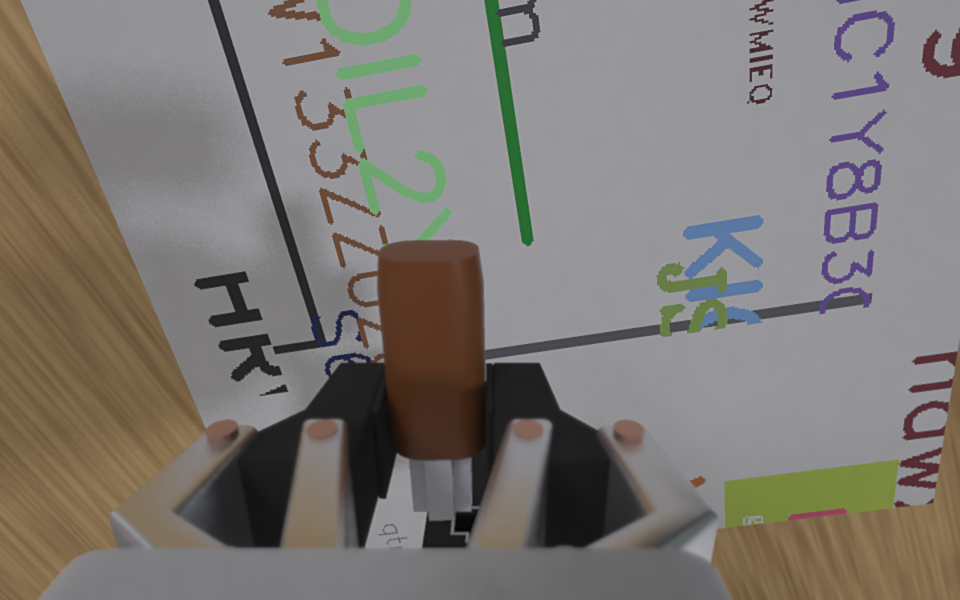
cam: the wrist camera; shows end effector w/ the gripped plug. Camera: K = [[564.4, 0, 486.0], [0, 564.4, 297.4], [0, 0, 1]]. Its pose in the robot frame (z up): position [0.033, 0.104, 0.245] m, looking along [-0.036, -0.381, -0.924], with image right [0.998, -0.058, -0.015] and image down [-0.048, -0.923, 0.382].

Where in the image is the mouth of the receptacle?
(482, 520)
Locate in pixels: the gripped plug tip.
(443, 500)
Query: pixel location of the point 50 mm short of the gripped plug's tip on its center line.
(430, 273)
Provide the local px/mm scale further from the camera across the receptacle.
3.4
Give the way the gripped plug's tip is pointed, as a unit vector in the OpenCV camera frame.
[0.02, 0.92, 0.40]
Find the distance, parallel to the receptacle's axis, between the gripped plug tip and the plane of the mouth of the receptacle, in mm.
9.8 mm
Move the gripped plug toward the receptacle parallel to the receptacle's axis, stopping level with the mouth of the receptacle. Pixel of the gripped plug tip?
(445, 537)
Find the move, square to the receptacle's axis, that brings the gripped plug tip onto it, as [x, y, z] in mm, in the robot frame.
[7.7, -0.4, -4.8]
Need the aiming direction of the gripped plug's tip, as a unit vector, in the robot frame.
[-0.04, -1.00, -0.02]
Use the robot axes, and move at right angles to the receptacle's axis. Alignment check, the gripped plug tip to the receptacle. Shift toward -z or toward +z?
-z
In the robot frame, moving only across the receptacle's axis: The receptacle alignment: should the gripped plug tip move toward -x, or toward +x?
+x
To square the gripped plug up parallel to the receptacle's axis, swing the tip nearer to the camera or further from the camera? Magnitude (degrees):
Nearer, 1 degree
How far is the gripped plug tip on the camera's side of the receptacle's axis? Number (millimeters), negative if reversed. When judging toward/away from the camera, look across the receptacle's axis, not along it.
4.2
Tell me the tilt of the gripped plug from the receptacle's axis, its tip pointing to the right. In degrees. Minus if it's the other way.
1
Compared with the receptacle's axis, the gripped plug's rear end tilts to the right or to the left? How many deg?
Left, 1 degree
